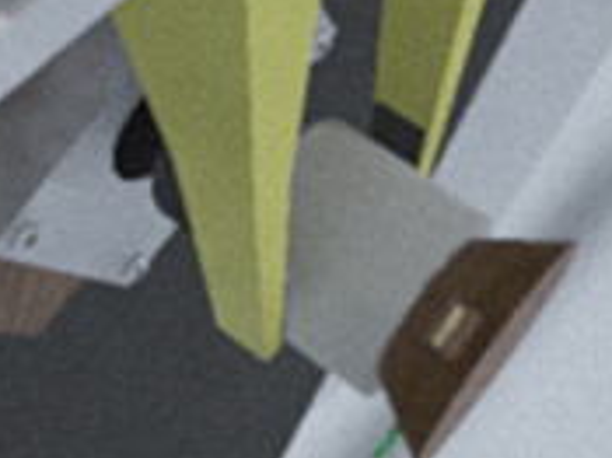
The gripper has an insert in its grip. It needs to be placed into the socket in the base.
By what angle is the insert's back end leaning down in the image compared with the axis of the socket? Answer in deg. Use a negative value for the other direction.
-6
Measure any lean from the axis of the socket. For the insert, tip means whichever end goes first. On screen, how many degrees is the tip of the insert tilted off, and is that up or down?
6°, down
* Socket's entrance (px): (168, 122)
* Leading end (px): (199, 150)
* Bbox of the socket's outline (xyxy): [111, 59, 221, 181]
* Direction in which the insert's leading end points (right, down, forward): [-0.78, -0.56, 0.26]
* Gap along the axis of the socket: 8.7 mm
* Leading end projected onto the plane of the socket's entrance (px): (168, 123)
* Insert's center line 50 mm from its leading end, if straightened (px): (395, 320)
